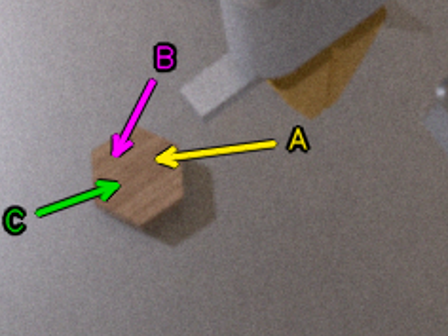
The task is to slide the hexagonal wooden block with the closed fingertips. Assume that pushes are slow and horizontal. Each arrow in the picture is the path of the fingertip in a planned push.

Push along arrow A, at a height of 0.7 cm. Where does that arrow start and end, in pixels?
From (273, 143) to (159, 159)

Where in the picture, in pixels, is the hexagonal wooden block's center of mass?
(137, 177)

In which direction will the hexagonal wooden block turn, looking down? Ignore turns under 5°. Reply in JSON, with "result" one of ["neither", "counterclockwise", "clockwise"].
{"result": "counterclockwise"}
